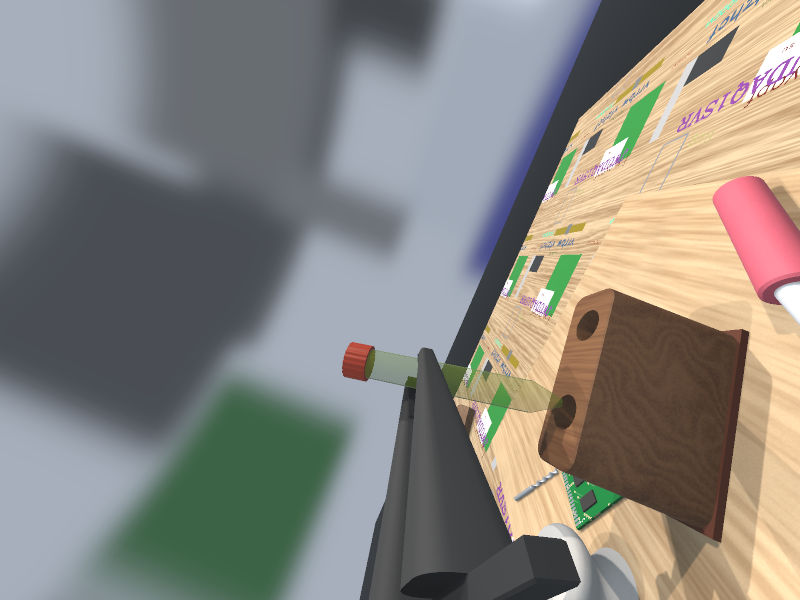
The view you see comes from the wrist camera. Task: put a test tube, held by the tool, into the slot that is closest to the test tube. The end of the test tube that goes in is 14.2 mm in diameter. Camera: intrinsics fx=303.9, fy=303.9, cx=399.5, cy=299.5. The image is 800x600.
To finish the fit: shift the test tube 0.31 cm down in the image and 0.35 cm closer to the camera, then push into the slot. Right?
Not yet. Swing the test tube's back end 11° up in the image and 10° closer to the camera, pivoting on its leading end. Then make that move, and slide it straight in.
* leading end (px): (561, 402)
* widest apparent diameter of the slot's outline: 36 px
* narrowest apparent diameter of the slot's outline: 21 px
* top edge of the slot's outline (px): (570, 394)
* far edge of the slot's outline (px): (555, 407)
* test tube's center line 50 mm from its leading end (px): (447, 379)
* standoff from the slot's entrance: 0.06 cm
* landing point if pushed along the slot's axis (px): (562, 403)
